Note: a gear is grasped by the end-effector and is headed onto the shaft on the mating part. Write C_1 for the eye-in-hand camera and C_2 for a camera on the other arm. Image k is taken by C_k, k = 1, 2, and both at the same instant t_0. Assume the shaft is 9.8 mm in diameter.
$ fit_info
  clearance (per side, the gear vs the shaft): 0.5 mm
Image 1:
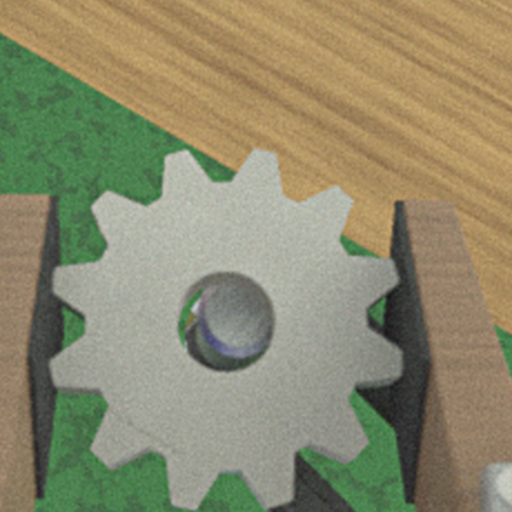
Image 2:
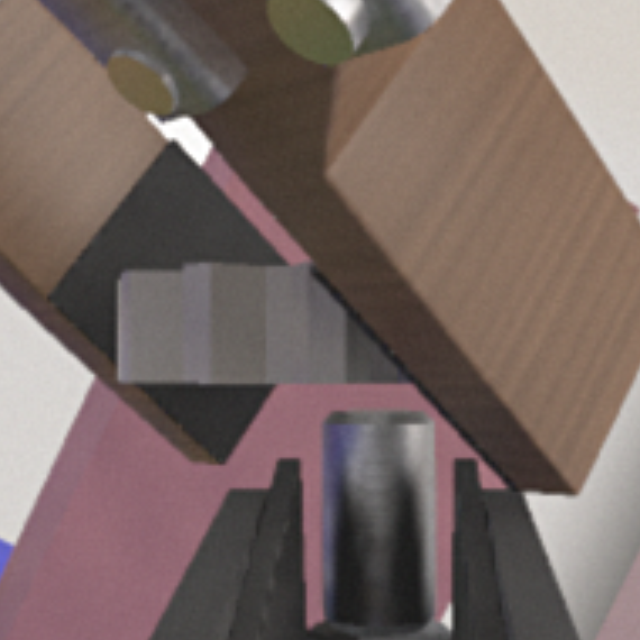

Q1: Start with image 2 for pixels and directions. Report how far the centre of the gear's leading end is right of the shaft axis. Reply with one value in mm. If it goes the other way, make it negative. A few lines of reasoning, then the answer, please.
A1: Leading end at (342, 383), shaft at (378, 410)
Gap along the axis ≈ 2.4 mm
Pushed straight on, it lands at (342, 411)
Its miss has a component of 35.5 px left
Scale that way ≈ 11.72 px/mm
Offset = 35.5 / 11.72 = 3.0 mm
Final answer: -3.0
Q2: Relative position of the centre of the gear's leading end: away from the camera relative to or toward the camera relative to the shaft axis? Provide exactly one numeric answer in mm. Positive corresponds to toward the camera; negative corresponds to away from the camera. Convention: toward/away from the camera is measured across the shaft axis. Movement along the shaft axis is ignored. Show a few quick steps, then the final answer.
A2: Leading end at (342, 383), shaft at (378, 410)
Gap along the axis ≈ 2.4 mm
Pushed straight on, it lands at (342, 411)
Its miss has a component of 0.1 px toward the camera
Scale that way ≈ 0.3 px/mm
Offset = 0.1 / 0.3 = 0.3 mm
Final answer: 0.3
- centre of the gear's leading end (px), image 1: (224, 331)
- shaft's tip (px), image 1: (239, 312)
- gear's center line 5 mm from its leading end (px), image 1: (225, 325)
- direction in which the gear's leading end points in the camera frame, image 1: [-0.01, 0.36, 0.93]
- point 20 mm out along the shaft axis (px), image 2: (377, 179)
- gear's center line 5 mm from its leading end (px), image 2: (342, 324)
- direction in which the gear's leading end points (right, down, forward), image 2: [0.00, 0.99, -0.11]
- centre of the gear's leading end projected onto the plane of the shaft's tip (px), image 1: (223, 334)
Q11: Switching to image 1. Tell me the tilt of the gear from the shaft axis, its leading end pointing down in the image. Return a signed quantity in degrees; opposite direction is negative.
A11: 0
